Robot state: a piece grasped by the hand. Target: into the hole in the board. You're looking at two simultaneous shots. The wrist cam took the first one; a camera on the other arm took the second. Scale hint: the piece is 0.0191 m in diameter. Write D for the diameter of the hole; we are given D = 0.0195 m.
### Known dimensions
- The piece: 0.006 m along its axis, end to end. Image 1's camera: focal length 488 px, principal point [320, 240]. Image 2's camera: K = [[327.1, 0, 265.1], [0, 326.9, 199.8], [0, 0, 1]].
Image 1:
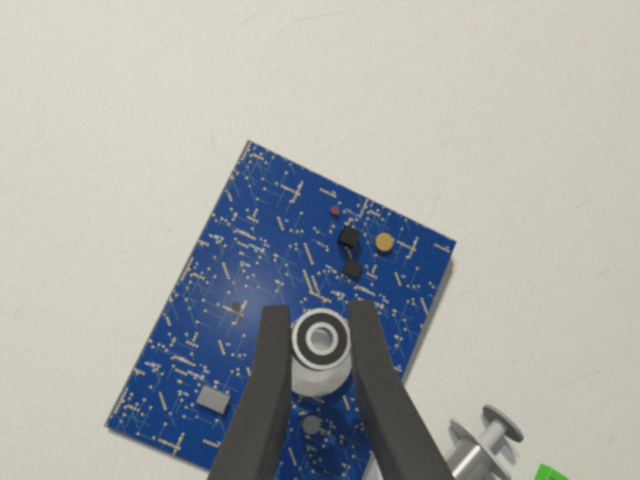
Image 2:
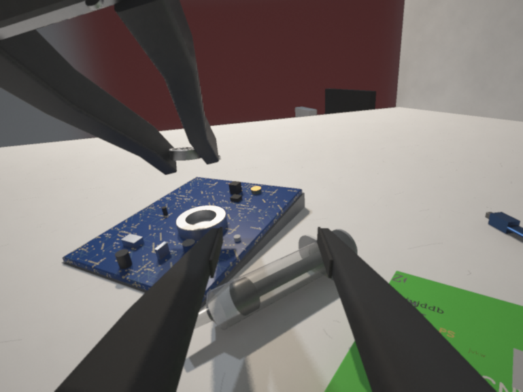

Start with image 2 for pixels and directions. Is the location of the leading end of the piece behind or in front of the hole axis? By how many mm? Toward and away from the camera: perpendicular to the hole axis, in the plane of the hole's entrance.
10 mm behind
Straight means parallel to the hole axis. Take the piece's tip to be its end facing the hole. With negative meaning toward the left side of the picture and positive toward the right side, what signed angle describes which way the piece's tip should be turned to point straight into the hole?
+6°
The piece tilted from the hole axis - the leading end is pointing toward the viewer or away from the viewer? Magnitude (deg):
10° toward
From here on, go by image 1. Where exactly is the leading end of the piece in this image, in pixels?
[318, 340]
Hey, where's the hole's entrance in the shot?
[314, 356]
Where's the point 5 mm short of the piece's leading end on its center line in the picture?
[321, 338]
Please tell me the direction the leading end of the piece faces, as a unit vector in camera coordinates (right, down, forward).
[-0.19, 0.31, 0.93]
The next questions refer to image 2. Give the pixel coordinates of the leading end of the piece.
[186, 158]
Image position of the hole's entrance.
[200, 217]
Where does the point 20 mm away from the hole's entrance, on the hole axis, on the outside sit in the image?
[194, 187]
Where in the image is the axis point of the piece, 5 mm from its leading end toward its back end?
[185, 150]
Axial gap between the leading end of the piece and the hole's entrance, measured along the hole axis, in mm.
35 mm
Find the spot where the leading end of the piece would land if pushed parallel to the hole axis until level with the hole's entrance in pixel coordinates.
[198, 210]
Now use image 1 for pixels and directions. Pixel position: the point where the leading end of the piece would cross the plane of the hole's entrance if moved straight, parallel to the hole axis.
[304, 333]
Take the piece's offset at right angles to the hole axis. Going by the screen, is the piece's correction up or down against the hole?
The correction is down on the screen.
